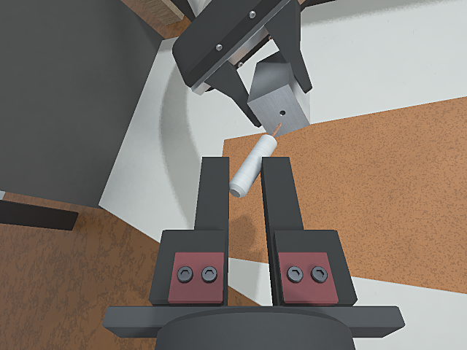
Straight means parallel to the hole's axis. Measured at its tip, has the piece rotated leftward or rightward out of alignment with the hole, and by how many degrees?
Rightward, 20°
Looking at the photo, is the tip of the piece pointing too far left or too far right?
It's pointing too far right.
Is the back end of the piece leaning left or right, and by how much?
Left, 20°
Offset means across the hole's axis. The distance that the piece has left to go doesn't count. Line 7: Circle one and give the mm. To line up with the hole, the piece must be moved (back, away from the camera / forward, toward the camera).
Back, away from the camera, 13.6 mm
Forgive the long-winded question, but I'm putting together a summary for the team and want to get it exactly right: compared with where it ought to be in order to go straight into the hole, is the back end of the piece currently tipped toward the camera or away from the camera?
Away
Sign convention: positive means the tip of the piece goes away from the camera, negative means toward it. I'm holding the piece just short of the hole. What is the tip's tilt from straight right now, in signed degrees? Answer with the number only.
-3
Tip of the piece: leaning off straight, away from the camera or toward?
Toward
